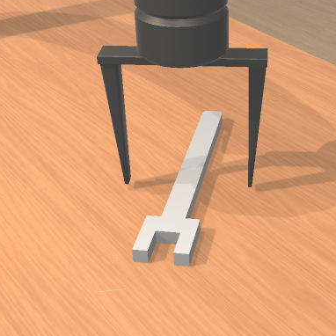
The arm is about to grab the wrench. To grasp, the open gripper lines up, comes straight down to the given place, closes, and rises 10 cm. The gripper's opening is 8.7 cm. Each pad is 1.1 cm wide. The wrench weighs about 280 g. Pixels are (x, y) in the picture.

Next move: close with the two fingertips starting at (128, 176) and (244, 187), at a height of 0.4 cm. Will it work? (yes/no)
yes
